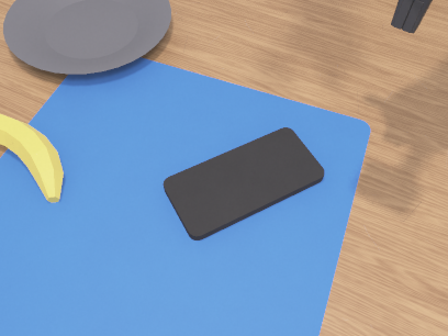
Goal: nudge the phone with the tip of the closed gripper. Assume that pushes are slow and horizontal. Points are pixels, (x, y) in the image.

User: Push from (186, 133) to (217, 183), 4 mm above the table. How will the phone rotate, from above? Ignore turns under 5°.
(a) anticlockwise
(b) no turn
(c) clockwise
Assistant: a
